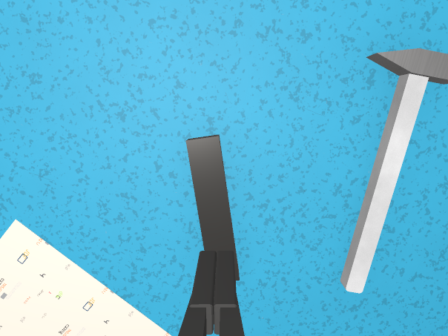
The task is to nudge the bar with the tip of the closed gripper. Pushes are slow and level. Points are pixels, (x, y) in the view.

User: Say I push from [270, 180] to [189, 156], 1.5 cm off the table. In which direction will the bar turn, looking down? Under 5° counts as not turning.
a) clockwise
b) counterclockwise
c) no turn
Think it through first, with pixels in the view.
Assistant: In the view, it goes mostly left.
The center of mass is at [214, 210].
The push's line passes above the center of mass.
Pushing left, above the center of mass, turns it counterclockwise.
Answer: b
